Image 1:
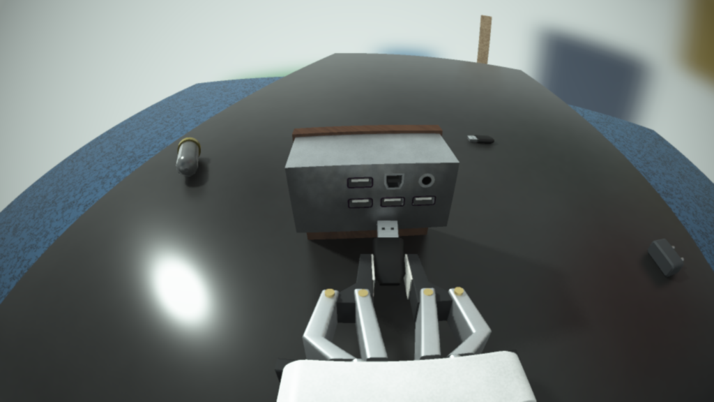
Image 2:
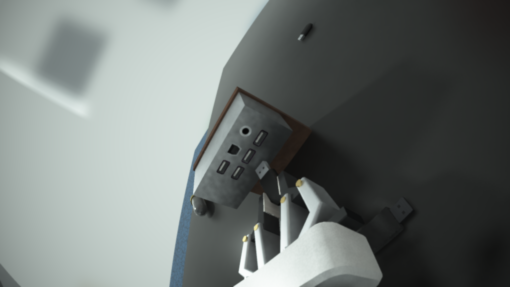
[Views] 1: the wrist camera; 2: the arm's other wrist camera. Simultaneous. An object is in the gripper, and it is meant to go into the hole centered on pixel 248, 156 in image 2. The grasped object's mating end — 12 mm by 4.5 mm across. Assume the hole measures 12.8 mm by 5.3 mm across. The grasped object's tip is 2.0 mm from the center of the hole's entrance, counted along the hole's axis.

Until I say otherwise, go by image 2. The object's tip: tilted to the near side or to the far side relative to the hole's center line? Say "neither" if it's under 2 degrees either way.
near side
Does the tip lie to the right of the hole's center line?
yes
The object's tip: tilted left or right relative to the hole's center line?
left
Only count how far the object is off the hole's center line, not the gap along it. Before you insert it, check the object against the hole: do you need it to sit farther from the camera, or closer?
Closer
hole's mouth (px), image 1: [392, 202]
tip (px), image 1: [387, 222]
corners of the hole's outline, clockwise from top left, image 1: [381, 198], [403, 197], [403, 205], [381, 206]
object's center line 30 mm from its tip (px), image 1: [389, 268]
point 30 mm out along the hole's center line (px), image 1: [400, 237]
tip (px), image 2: [260, 165]
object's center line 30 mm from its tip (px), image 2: [277, 192]
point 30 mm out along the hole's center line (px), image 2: [255, 178]
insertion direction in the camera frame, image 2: [-0.18, -0.47, 0.86]
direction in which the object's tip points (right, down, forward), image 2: [-0.41, -0.61, 0.67]
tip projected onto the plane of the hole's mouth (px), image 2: [260, 164]
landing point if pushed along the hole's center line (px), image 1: [386, 220]
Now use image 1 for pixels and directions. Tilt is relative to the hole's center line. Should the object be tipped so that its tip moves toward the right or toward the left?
Its tip should move toward the left.
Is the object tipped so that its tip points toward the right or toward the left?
Its tip points toward the right.
